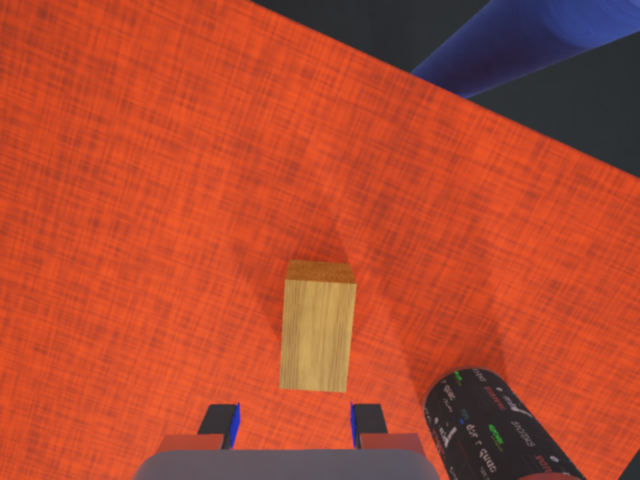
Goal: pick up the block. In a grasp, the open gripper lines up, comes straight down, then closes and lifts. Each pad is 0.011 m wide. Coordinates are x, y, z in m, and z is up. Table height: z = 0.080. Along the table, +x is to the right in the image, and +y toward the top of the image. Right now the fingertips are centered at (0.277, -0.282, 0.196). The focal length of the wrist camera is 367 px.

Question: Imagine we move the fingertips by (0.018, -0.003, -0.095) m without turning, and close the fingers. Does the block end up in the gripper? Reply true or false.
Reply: false

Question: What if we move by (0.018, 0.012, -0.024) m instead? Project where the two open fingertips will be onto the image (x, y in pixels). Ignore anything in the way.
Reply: (281, 362) and (380, 362)

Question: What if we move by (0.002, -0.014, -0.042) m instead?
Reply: (258, 384) and (346, 384)

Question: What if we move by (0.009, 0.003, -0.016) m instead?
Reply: (264, 384) and (365, 384)

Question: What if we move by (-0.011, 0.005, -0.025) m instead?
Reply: (229, 373) and (326, 373)

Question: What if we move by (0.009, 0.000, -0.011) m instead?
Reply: (262, 396) and (366, 396)

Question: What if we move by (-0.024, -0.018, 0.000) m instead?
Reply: (192, 443) and (300, 443)
